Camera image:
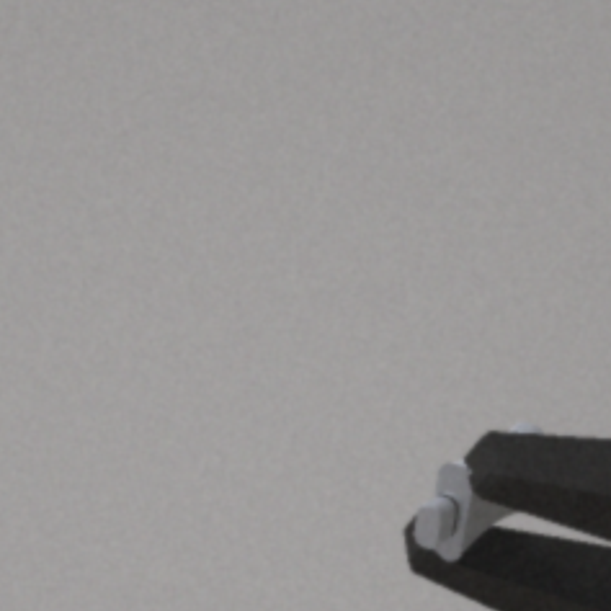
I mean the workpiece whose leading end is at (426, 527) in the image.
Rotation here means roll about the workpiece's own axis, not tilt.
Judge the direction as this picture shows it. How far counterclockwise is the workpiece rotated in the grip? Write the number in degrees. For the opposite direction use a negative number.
28
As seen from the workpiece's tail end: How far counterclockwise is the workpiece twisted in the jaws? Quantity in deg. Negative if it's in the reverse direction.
-28
